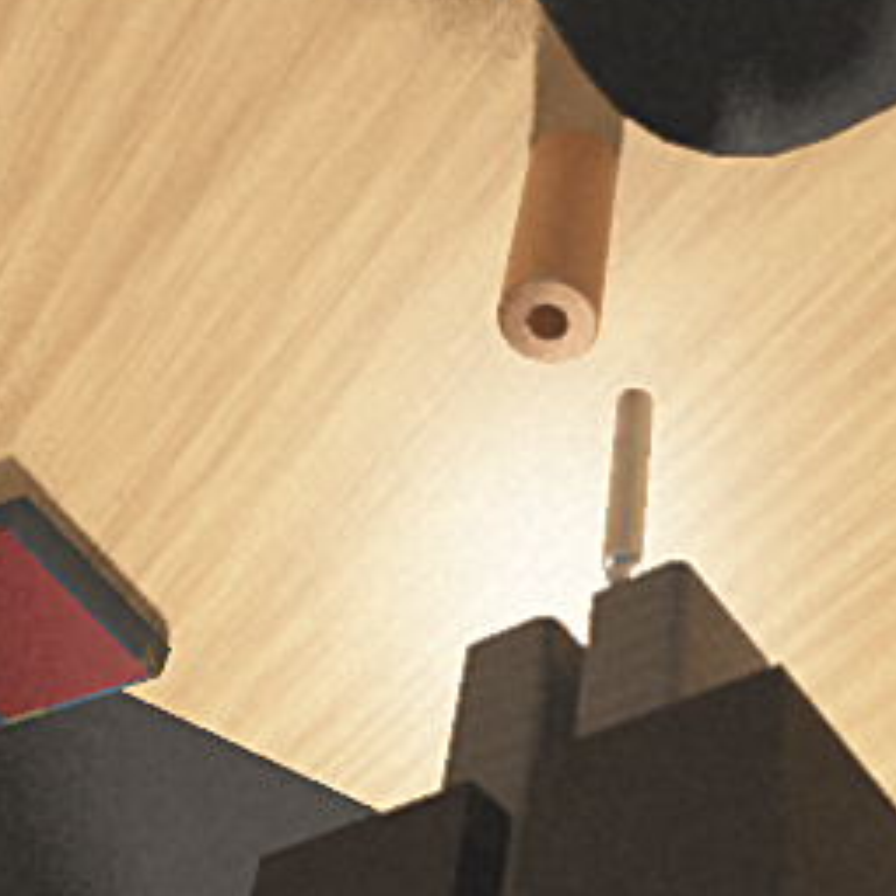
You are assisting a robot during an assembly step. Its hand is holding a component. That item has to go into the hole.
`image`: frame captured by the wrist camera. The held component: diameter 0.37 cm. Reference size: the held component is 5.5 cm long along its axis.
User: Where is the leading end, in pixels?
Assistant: [635, 400]
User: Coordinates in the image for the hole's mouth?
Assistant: [547, 322]
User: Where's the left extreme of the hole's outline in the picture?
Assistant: [527, 319]
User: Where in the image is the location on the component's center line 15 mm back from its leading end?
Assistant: [627, 497]
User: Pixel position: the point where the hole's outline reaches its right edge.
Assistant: [568, 325]
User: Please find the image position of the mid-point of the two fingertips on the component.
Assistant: [618, 651]
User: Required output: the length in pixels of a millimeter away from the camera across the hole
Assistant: 8.5
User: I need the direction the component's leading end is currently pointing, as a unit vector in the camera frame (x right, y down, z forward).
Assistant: [0.00, -0.70, 0.71]
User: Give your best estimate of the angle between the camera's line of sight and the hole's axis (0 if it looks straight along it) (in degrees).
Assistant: 34
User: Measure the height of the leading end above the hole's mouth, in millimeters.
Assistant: 4.5
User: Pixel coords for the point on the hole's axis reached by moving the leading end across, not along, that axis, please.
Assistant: [543, 348]
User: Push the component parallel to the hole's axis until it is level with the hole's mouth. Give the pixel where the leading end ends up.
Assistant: [637, 374]
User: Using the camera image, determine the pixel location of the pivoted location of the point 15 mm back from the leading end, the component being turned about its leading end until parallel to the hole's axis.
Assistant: [627, 497]
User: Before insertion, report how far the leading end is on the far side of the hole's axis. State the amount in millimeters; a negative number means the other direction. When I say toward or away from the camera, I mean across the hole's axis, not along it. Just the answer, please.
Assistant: 4.6
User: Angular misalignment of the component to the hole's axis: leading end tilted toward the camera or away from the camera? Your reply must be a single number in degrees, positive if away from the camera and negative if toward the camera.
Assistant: 0
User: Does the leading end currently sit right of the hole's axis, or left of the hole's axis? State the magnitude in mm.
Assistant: 9.5 mm right
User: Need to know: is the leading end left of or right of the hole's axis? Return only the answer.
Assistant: right
